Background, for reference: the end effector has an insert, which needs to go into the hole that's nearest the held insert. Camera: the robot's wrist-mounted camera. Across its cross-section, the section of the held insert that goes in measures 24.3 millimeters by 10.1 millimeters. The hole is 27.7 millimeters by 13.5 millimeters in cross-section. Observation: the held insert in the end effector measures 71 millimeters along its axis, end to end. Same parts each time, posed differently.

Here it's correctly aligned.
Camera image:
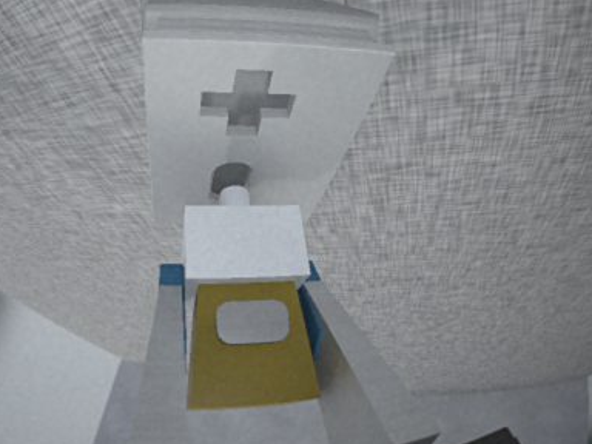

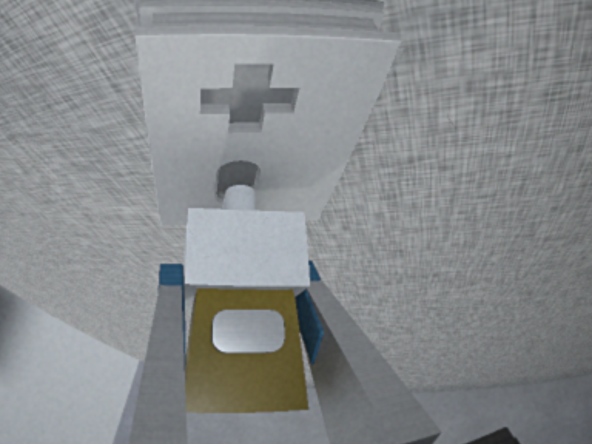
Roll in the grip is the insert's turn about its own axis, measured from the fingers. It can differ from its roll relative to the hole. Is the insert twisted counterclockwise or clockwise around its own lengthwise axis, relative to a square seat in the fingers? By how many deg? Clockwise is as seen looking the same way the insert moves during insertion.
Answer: counterclockwise, 0.1 degrees
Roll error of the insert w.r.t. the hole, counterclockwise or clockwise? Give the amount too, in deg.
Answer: clockwise, 2.7 degrees
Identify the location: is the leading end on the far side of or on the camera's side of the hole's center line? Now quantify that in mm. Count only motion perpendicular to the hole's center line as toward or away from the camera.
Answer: far side, 1.2 mm
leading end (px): (237, 199)
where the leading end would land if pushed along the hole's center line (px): (236, 186)

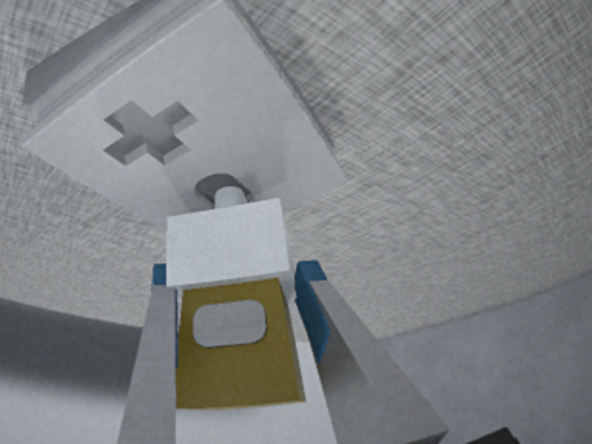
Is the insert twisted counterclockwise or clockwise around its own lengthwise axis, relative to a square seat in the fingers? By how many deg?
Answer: counterclockwise, 19.7 degrees
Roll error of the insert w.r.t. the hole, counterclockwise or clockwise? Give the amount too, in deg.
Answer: clockwise, 17.3 degrees
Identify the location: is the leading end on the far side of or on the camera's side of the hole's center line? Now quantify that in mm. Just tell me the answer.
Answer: far side, 4.3 mm
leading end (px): (233, 202)
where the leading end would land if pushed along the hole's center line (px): (232, 200)

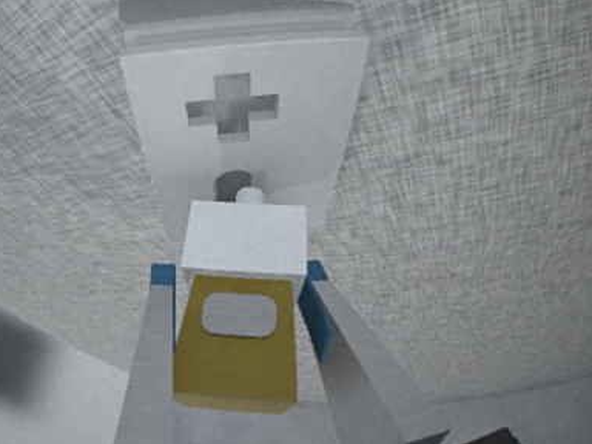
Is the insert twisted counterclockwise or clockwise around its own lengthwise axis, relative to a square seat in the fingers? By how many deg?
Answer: counterclockwise, 8.2 degrees
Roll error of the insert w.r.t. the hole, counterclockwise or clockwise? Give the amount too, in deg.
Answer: counterclockwise, 0.5 degrees
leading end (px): (250, 205)
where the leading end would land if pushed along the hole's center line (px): (248, 194)

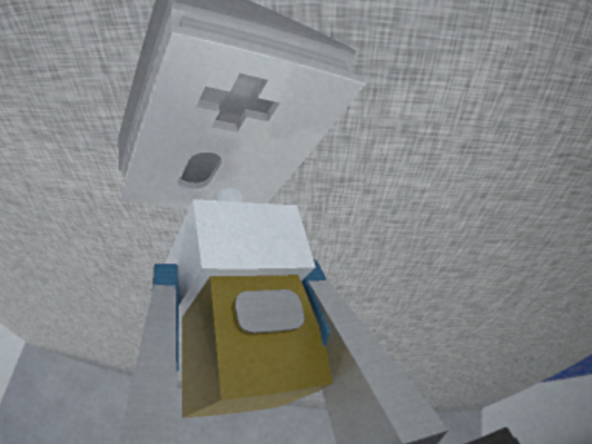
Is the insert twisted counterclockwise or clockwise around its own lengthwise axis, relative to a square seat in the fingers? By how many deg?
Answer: clockwise, 12.2 degrees
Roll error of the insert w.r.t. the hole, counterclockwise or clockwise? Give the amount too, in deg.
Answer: counterclockwise, 2.0 degrees
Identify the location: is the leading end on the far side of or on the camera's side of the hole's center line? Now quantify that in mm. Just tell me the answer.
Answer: camera's side, 10.4 mm
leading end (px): (220, 206)
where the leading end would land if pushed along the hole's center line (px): (217, 157)

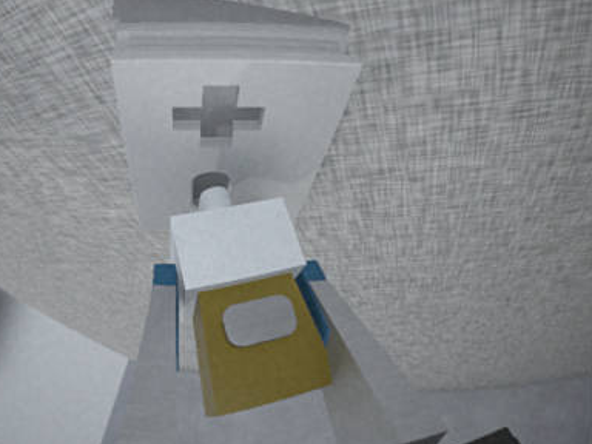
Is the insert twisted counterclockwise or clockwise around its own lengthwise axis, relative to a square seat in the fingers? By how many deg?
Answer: 0.0 degrees
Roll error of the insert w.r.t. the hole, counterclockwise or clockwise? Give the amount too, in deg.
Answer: clockwise, 1.5 degrees
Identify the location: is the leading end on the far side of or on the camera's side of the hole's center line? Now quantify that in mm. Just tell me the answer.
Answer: camera's side, 6.3 mm
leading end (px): (211, 204)
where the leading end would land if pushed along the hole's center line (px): (210, 185)

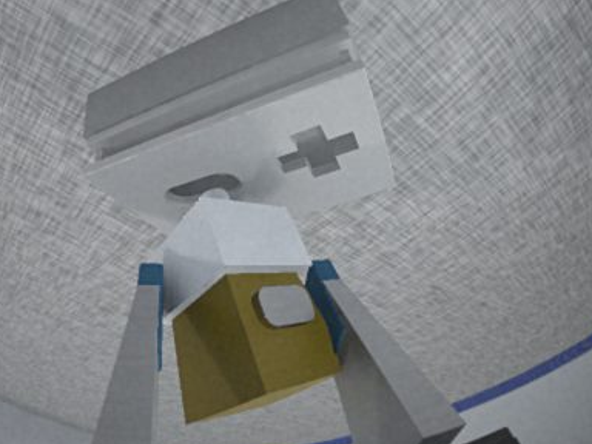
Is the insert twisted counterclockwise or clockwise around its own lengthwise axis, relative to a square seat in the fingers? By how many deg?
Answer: clockwise, 27.4 degrees
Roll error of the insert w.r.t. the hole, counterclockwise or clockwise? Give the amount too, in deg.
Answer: counterclockwise, 29.0 degrees
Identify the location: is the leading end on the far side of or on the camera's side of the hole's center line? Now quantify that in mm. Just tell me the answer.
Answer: far side, 5.5 mm
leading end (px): (203, 207)
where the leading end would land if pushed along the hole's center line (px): (203, 199)

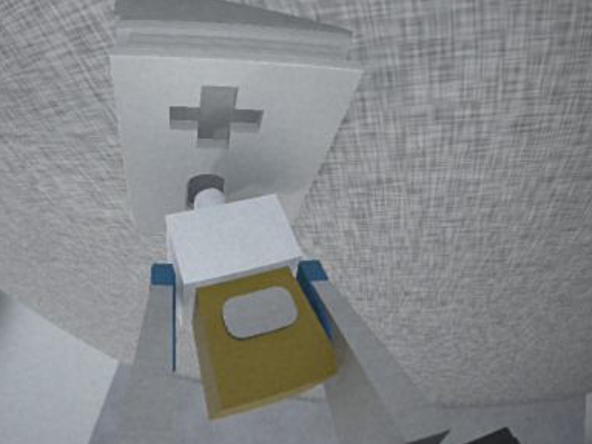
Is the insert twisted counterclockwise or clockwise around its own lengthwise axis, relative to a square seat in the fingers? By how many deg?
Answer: counterclockwise, 0.4 degrees
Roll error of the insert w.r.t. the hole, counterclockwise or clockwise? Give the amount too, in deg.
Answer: 0.0 degrees
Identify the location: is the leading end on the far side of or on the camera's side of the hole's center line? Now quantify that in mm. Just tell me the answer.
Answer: camera's side, 3.3 mm
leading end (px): (206, 207)
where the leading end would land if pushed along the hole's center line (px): (206, 191)
